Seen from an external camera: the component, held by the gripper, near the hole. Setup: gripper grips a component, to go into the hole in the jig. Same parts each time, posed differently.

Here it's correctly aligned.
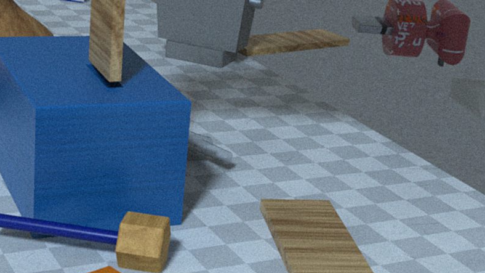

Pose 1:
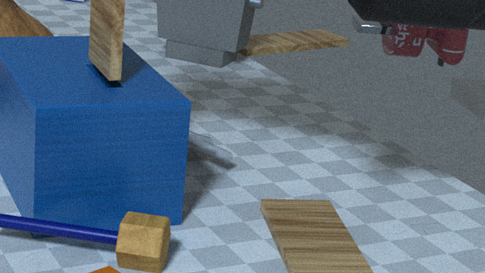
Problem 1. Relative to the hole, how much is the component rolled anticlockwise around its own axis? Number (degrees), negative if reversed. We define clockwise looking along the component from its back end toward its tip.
0

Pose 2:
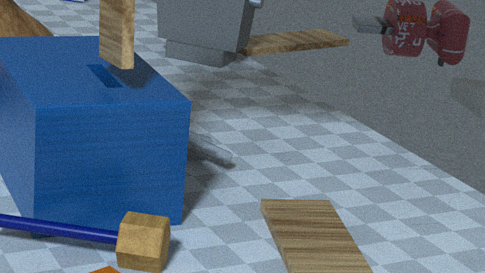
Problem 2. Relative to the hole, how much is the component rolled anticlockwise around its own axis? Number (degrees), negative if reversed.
0

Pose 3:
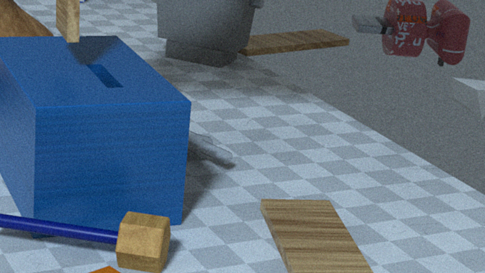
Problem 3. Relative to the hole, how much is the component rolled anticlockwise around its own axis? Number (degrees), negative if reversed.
-5

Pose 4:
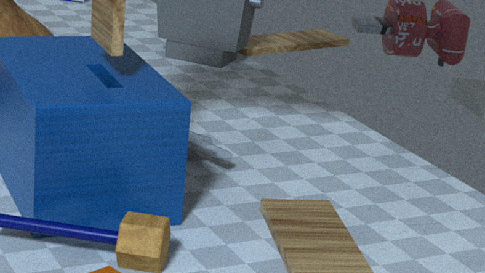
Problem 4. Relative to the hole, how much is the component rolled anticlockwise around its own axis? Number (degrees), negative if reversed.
-1

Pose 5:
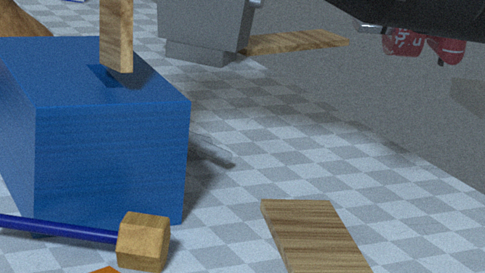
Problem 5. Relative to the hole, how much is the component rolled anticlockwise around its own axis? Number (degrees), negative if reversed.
-1

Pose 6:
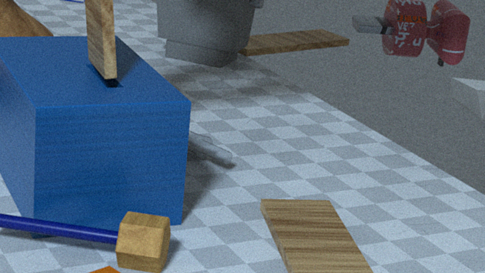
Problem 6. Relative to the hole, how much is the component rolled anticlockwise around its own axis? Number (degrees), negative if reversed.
-3

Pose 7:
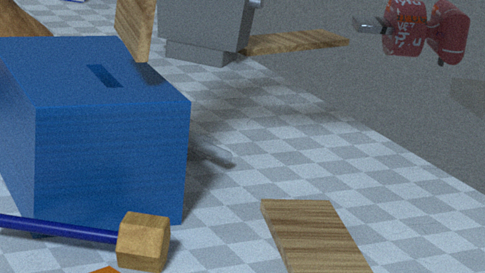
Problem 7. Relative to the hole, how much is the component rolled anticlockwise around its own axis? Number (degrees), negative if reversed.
0
